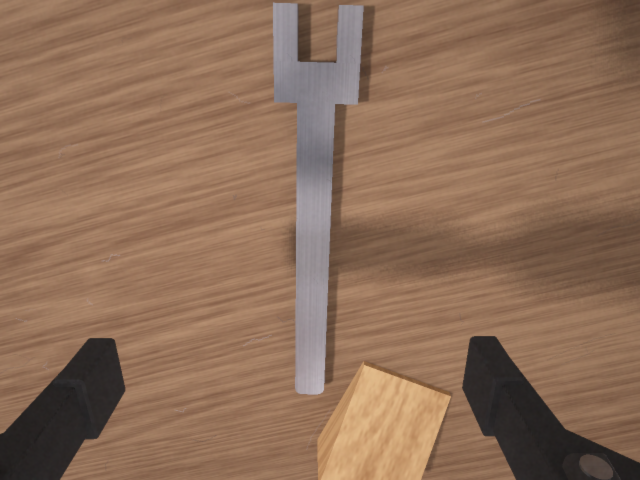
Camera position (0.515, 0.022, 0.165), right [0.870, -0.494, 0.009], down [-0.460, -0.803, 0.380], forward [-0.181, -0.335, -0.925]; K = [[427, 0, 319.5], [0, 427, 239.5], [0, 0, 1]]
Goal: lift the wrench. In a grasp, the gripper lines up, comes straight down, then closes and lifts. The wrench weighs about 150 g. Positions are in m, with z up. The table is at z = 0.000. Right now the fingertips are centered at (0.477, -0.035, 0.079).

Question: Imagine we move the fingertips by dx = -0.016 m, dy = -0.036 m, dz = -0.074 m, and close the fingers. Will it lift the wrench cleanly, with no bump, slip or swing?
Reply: Yes

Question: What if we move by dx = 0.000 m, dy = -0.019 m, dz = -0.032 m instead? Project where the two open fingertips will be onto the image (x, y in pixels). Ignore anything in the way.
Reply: (198, 342) and (455, 341)

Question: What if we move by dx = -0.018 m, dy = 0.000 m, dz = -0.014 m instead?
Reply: (93, 357) and (391, 355)

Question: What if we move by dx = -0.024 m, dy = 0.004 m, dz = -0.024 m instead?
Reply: (81, 336) and (361, 335)

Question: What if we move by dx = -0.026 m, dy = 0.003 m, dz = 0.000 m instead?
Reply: (35, 397) and (367, 395)
